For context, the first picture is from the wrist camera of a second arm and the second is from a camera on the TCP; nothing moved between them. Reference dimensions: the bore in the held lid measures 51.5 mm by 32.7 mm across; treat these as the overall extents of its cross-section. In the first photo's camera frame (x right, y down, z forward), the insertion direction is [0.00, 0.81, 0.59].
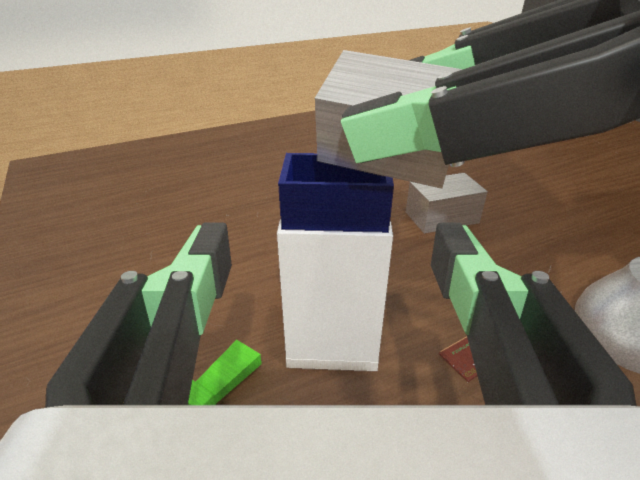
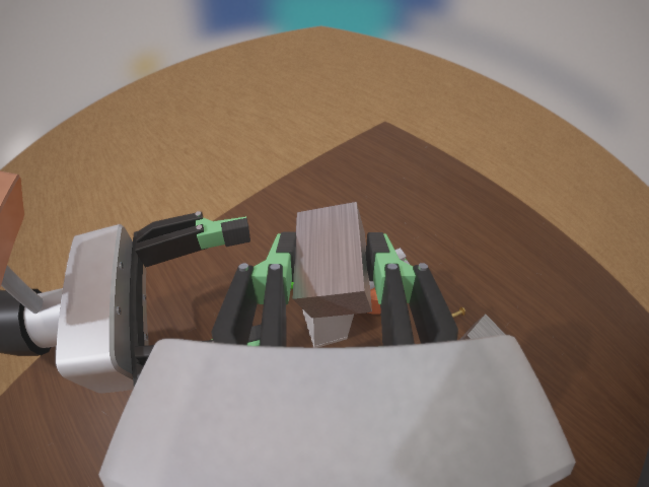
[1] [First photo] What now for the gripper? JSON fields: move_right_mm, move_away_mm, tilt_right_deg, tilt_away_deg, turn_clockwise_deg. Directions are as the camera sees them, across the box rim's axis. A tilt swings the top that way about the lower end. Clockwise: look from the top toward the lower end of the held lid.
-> {"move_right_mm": -22.8, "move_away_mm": -2.7, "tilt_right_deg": 0, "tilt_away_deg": 17, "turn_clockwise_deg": -17}

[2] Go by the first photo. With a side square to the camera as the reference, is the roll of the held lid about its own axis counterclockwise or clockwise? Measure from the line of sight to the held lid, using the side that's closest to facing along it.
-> clockwise

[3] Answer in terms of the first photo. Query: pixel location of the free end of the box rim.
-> (336, 168)

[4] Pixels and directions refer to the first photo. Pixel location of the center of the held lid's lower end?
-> (388, 148)

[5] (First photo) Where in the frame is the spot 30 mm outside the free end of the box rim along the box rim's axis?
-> (337, 103)

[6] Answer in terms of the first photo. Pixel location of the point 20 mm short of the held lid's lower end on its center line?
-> (392, 110)

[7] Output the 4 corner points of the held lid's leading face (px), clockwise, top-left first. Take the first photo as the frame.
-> (342, 113), (456, 135), (442, 189), (317, 161)

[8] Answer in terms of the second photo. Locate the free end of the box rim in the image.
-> (326, 254)

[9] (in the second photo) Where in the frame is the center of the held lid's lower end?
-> (340, 273)

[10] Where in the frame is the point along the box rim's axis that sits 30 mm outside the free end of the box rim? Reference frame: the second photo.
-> (327, 225)

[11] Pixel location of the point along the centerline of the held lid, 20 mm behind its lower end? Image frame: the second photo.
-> (332, 258)

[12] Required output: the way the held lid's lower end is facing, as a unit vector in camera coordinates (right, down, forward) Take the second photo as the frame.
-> [0.26, 0.52, 0.81]

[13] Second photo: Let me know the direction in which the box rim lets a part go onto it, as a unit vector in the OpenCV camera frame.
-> [-0.02, 0.60, 0.80]

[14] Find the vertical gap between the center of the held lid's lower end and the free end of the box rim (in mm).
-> 9.6

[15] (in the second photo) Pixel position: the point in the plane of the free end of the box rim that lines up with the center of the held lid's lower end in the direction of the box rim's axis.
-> (339, 281)

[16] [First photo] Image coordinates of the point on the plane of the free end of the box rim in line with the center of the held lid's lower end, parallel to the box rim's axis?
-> (386, 167)
